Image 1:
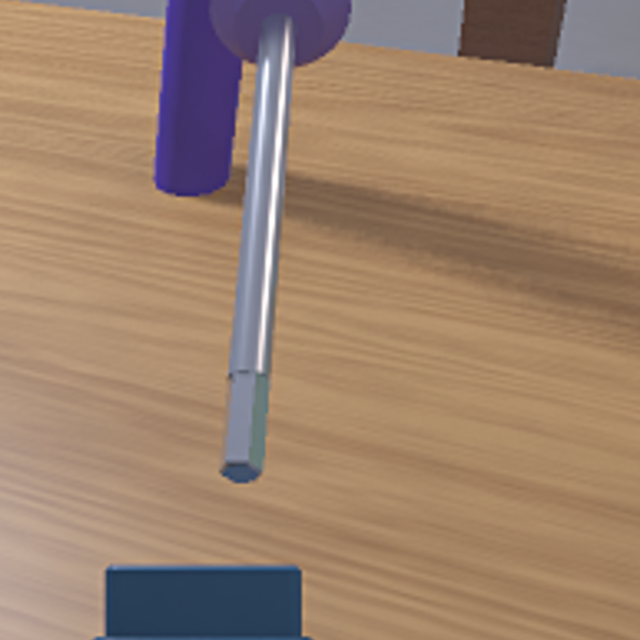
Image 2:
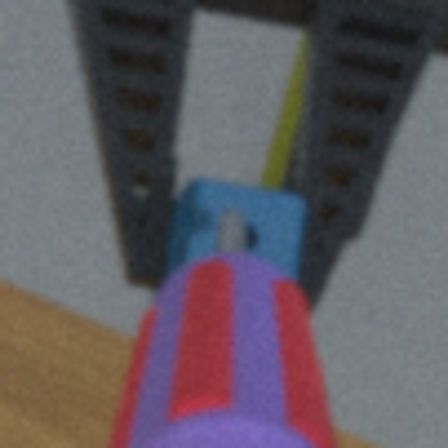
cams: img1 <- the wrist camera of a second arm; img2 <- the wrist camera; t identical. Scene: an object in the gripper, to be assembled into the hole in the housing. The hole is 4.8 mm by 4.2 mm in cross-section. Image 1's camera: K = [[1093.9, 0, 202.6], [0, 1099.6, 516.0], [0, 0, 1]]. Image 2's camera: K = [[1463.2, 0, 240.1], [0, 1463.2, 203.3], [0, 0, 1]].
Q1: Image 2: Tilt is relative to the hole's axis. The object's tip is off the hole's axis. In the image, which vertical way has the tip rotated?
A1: Up

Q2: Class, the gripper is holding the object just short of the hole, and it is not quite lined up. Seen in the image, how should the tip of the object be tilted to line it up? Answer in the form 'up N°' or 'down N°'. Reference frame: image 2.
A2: down 21°

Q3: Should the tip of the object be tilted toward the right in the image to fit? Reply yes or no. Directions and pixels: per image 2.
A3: no

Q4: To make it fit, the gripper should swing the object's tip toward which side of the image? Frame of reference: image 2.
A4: Left

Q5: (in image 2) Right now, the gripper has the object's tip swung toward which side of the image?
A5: Right

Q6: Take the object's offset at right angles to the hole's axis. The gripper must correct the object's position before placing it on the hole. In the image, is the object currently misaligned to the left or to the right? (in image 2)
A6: To the left

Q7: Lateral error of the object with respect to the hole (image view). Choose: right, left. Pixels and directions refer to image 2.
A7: Left

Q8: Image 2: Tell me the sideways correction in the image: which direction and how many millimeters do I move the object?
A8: Right, 3.3 mm

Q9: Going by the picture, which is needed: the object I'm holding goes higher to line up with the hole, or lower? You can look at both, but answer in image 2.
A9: lower

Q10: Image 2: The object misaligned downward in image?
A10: No

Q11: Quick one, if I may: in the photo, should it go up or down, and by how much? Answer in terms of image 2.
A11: Down, 1.1 mm
